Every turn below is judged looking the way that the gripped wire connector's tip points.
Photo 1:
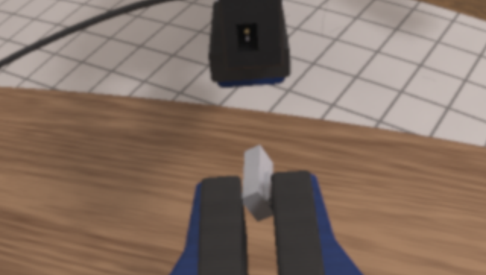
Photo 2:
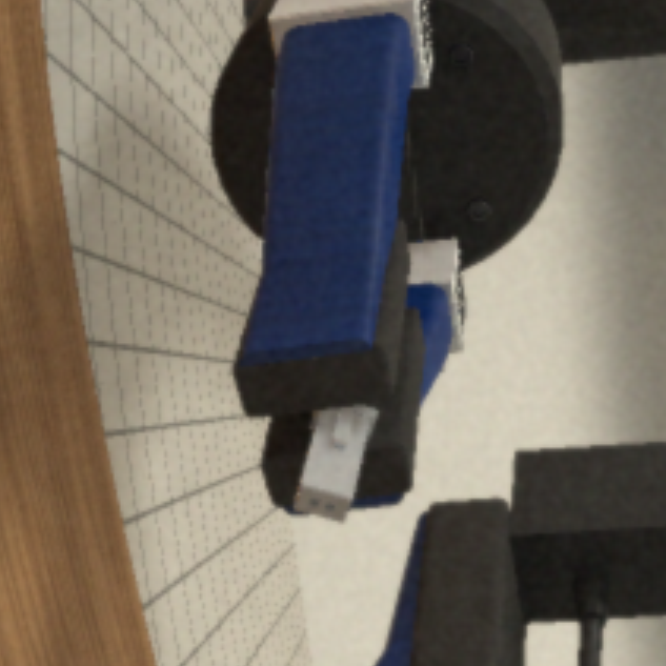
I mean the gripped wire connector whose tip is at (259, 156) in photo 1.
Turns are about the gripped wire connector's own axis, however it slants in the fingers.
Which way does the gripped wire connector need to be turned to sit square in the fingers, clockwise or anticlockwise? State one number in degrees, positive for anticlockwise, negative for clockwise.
-26
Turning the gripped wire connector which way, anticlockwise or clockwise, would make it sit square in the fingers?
Clockwise
